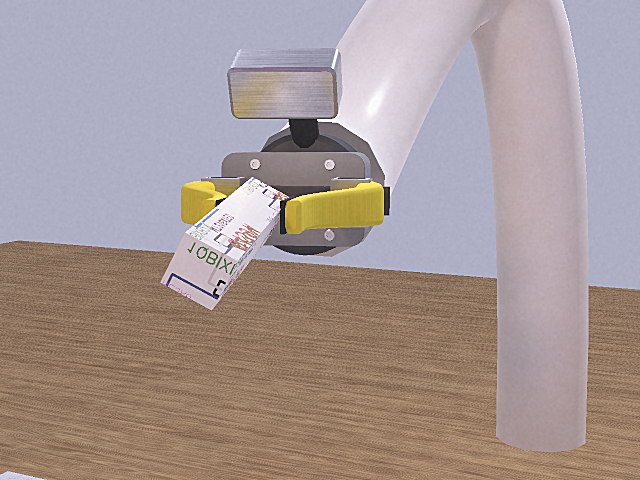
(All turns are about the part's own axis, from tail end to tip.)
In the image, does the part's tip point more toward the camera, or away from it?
toward
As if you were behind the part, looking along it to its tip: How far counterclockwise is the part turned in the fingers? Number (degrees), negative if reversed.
+28
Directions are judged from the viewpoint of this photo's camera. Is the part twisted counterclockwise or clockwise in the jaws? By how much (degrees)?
clockwise, 28°
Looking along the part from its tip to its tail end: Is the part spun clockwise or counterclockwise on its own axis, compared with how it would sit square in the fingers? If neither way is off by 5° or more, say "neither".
clockwise
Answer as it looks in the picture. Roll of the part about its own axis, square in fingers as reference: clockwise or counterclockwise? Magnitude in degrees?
clockwise, 28°
